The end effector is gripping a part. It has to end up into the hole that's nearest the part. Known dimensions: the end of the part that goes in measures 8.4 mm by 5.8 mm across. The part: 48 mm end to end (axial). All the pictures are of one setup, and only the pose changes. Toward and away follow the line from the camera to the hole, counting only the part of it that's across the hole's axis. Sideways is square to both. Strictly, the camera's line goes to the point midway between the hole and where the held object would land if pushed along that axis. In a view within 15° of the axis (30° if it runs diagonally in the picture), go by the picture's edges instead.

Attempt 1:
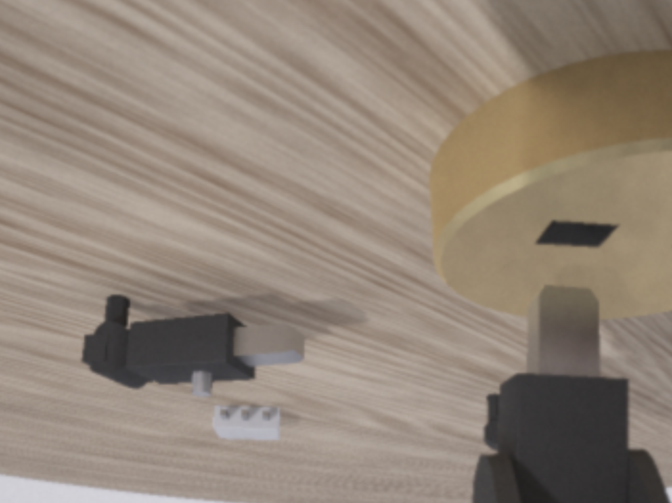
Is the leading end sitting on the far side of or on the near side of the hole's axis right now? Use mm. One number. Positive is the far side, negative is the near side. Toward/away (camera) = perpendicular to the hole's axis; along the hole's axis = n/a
2

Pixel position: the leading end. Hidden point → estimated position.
[562, 291]

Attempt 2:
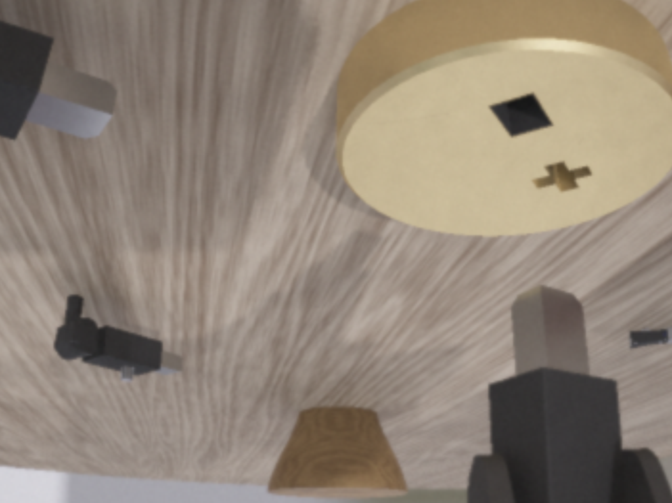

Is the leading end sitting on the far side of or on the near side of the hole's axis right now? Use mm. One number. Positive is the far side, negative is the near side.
0

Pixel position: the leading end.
[545, 294]
